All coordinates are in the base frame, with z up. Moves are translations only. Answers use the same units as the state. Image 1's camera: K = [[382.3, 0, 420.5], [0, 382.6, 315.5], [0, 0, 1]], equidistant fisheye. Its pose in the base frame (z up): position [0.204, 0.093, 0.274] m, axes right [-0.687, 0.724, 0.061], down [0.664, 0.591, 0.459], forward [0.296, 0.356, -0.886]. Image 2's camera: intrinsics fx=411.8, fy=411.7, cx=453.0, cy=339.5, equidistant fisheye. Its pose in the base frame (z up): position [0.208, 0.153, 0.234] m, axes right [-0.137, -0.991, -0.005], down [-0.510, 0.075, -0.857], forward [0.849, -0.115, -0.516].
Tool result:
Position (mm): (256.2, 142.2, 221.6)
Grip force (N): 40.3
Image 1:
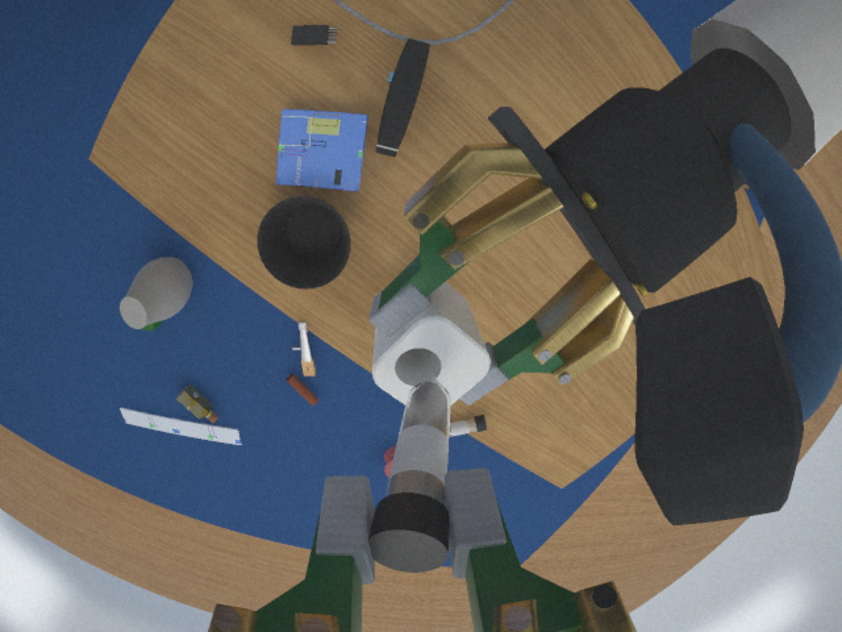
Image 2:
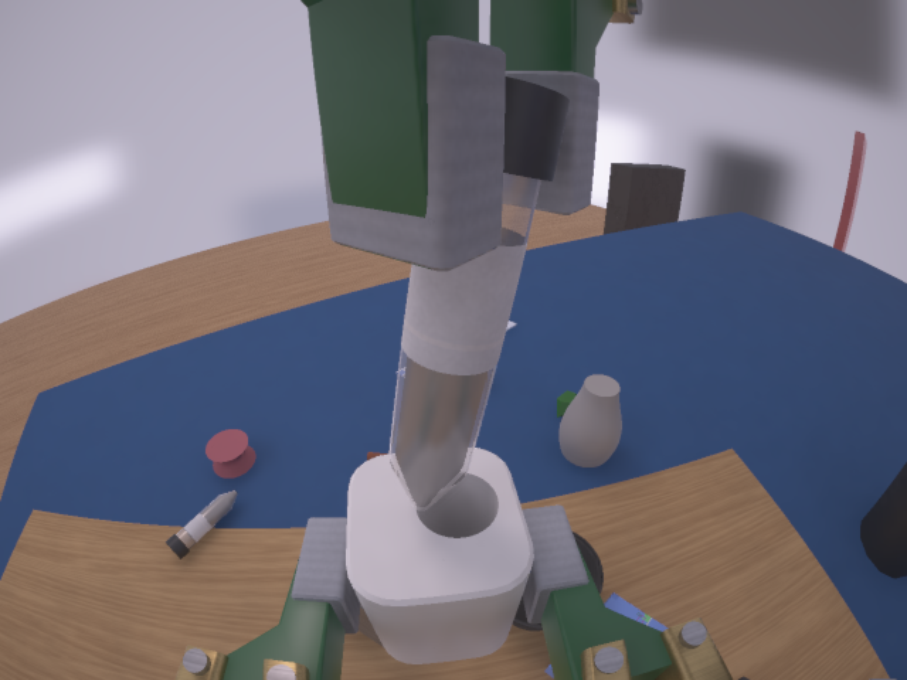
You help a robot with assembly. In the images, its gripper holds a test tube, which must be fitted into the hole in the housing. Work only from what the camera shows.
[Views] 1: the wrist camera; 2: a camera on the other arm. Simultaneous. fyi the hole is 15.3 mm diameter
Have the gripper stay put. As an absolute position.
(256.2, 142.2, 221.6)
